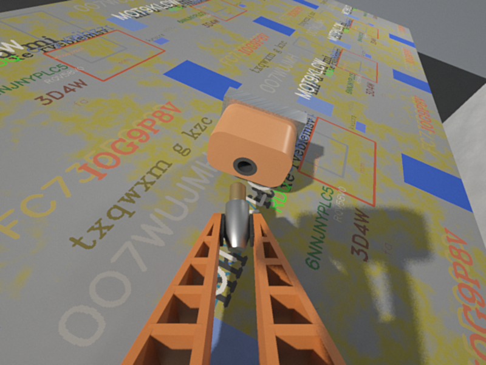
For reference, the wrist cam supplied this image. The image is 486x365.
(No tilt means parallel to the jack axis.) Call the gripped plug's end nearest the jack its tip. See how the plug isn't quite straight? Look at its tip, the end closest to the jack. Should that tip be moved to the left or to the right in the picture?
Right

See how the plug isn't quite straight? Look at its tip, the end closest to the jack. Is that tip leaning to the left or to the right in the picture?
Left

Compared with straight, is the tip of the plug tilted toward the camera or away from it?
The tip is tilted 3° toward the camera.
